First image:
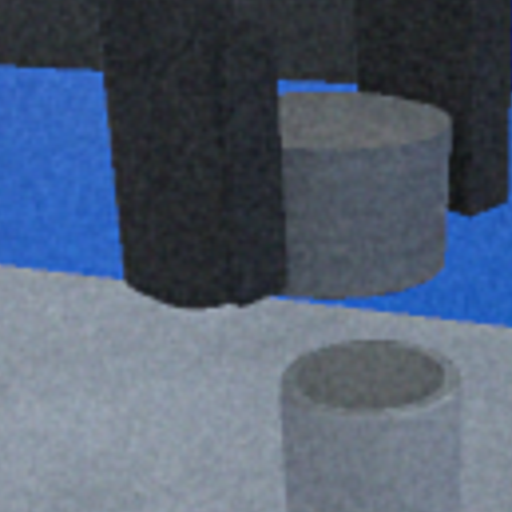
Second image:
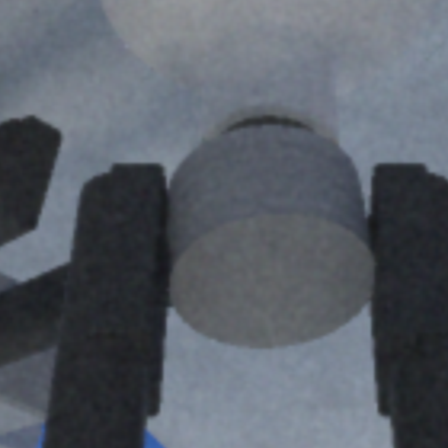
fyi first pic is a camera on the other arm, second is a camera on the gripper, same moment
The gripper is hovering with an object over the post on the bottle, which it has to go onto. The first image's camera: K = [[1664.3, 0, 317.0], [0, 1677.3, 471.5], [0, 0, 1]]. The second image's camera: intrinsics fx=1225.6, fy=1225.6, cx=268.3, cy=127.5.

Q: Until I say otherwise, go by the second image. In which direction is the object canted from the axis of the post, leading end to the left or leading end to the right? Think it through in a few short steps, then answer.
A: Leading end at (263, 194)
10 mm back along its center line: (270, 254)
If it were straight, that would be at (263, 255)
The difference has a component of 6.8 px to the right
At about 8.28 px/mm, that's 6.8 / 8.28 = 0.8 mm
Its back end leans asin(0.8 / 10) = 5° that way, so its leading end points to the left
Answer: left
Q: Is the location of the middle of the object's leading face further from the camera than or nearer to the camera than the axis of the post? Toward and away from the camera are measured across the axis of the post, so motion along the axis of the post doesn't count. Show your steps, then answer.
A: The second image: leading end at (263, 194), post at (269, 157)
The first image: leading end at (326, 260), post at (369, 376)
Let g be the gap along the axis, d the offset away from the second image's camera, and s the offset to the right in the second image
s ≈ -0.7 mm
In the second image it looks 4.7 mm out along the axis: 0.71 g + 0.7 d = 4.7
In the first image it looks 12.0 mm out along the axis: 0.9 g - 0.31 d + 0.3 s = 12.0
Solving: g = 11.8 mm, d = -5.2 mm
Answer: nearer
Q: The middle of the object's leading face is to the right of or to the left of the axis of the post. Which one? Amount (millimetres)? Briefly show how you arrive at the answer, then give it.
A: Leading end at (263, 194), post at (269, 157)
Gap along the axis ≈ 11.7 mm
Pushed straight on, it lands at (263, 130)
Its miss has a component of 5.4 px to the left
Scale that way ≈ 7.41 px/mm
Offset = 5.4 / 7.41 = 0.7 mm
Answer: 0.7 mm left
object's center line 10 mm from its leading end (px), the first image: (327, 165)
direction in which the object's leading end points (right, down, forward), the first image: [-0.01, 0.91, 0.42]
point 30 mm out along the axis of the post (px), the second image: (269, 337)
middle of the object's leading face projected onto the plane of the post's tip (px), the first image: (331, 364)
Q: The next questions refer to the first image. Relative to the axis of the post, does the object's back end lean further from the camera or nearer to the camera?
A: further
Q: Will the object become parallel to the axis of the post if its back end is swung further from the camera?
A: no
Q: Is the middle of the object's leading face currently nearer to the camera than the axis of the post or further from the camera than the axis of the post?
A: further
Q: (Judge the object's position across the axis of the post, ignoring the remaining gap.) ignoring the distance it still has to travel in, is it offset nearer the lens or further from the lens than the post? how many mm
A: further from the lens, 3.4 mm
